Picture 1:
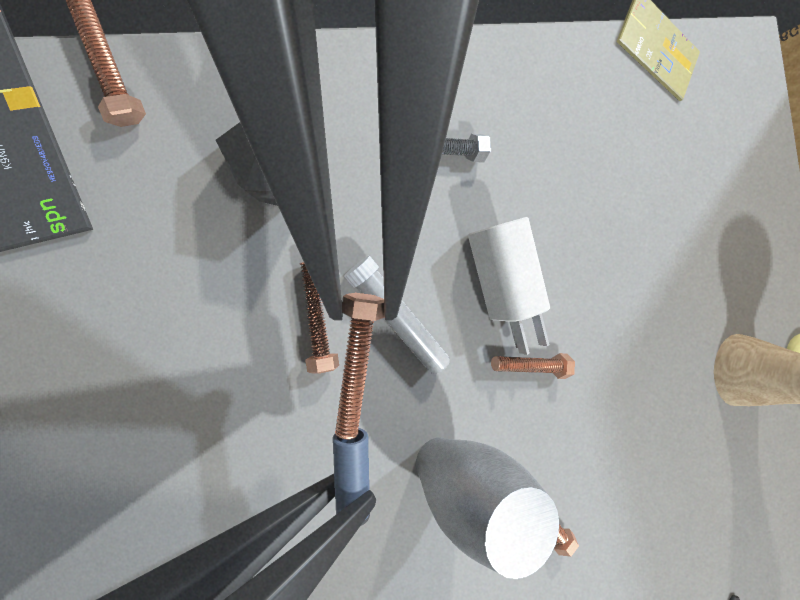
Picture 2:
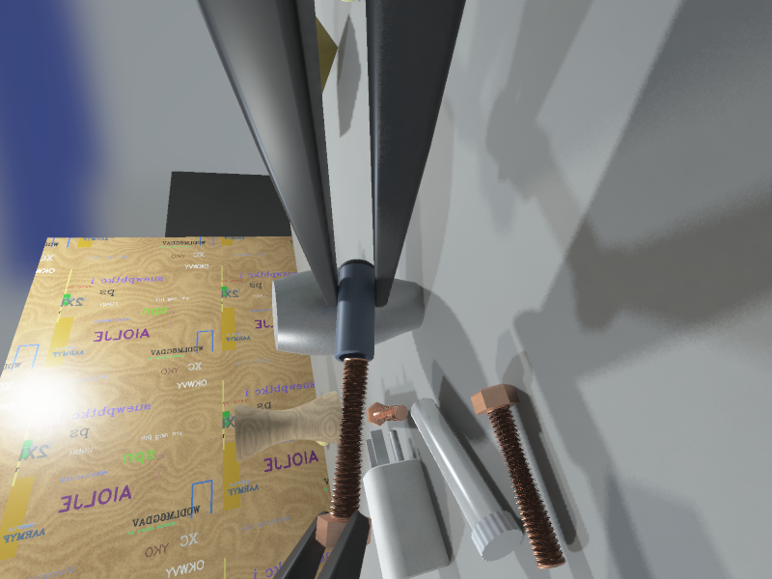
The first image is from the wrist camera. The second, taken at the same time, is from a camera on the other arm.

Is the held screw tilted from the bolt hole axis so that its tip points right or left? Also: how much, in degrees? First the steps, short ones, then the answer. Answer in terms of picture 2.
Tip at [356, 359]
30 mm back along its center line: [348, 468]
If it were straight, that would be at [352, 468]
The difference has a component of 4.2 px left
At about 3.71 px/mm, that's 4.2 / 3.71 = 1.1 mm
Its tail end leans asin(1.1 / 30) = 2° that way, so its tip points right
=> 2° right

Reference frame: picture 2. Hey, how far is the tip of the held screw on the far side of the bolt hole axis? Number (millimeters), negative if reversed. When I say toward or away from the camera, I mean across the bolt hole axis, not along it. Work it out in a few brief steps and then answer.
Picture 2: tip at [356, 359], bolt hole at [354, 358]
Picture 1: tip at [346, 433], bolt hole at [350, 435]
Let g be the gap along the axis, d the offset away from picture 2's camera, and s the offset to the right in picture 2
s ≈ 0.7 mm
In picture 2 it looks 0.3 mm out along the axis: 0.95 g + 0.32 d = 0.3
In picture 1 it looks -1.4 mm across the axis (right is positive): 0.91 d - 0.42 s = -1.4
Solving: g = 0.7 mm, d = -1.2 mm
=> -1.2

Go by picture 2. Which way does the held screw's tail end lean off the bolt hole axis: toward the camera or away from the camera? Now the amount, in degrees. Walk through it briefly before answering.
If it were straight, the held screw would be seen about 72° from end-on
It's seen about 81° from end-on
Its tail end leans 81 - 72 = 9° away from the camera, so its tip points toward the camera
=> 9° away
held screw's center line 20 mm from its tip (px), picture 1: [353, 378]
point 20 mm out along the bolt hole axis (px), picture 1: [348, 381]
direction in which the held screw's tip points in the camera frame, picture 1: [-0.15, 0.98, 0.16]
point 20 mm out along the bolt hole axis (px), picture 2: [351, 426]
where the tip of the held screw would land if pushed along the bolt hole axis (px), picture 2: [356, 357]
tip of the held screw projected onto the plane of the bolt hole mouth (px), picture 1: [346, 435]

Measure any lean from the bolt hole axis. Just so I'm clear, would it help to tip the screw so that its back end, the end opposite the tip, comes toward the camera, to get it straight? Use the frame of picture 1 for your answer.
Yes

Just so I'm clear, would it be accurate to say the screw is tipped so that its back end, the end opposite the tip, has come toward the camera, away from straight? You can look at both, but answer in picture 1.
No

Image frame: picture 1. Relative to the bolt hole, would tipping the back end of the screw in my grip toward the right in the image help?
No
